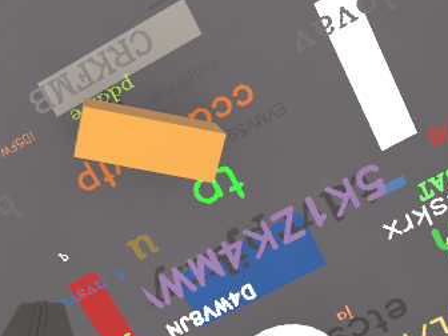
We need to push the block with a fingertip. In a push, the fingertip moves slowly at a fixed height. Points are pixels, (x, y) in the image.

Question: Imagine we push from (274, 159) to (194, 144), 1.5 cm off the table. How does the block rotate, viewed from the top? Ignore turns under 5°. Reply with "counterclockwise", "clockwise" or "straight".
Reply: straight
